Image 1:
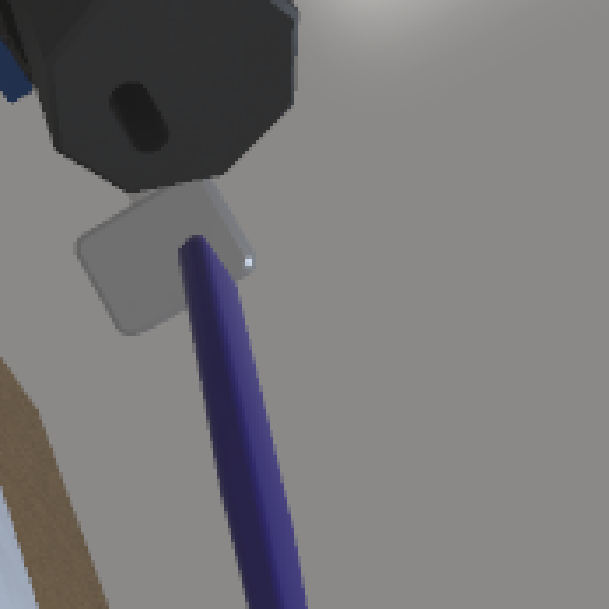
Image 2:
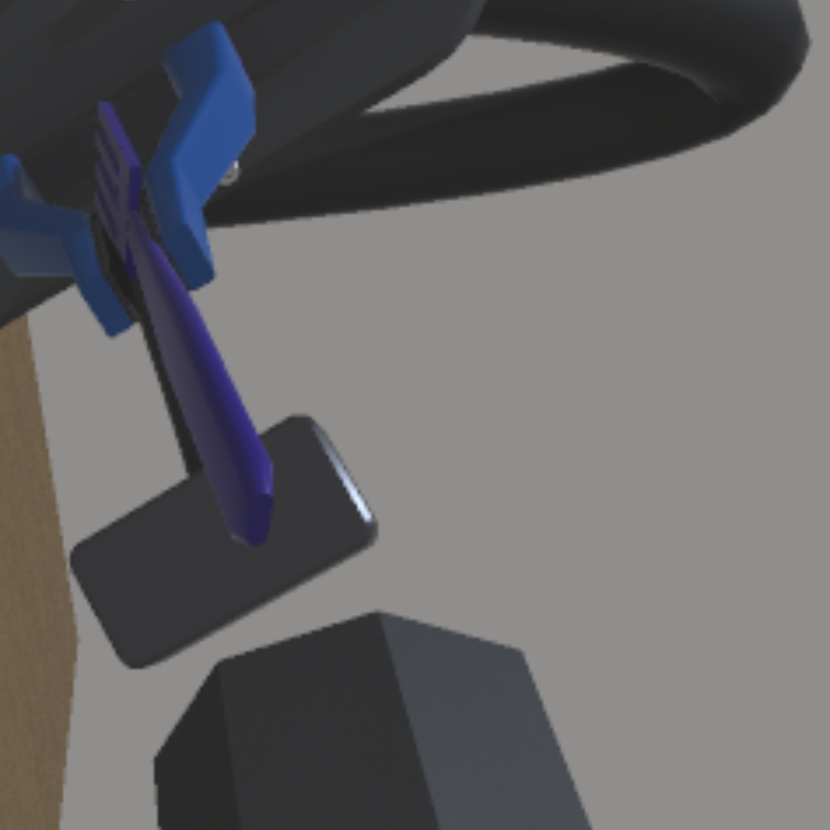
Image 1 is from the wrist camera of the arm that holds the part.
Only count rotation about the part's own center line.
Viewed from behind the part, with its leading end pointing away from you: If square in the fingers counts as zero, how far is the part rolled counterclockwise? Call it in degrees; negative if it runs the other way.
32
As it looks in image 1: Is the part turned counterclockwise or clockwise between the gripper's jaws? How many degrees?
counterclockwise, 32 degrees
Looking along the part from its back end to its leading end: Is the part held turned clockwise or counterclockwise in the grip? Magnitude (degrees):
counterclockwise, 32 degrees
